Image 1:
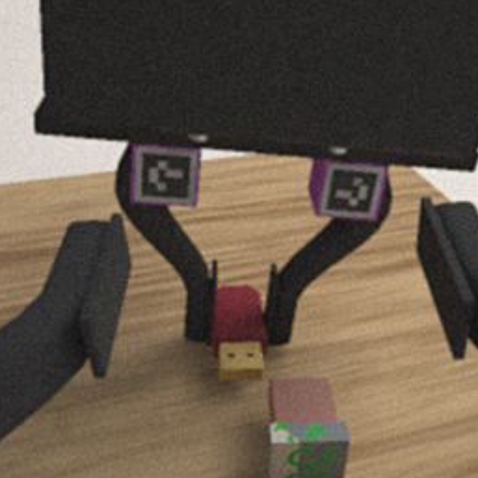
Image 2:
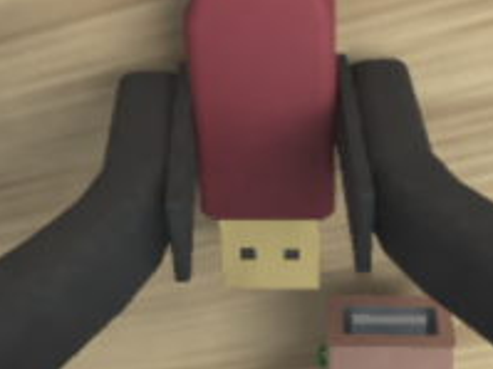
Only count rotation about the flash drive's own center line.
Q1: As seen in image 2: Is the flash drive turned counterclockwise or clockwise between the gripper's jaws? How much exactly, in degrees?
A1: clockwise, 5 degrees

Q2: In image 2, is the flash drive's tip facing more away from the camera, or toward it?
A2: away

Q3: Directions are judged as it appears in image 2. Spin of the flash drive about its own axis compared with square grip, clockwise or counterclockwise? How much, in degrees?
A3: clockwise, 5 degrees
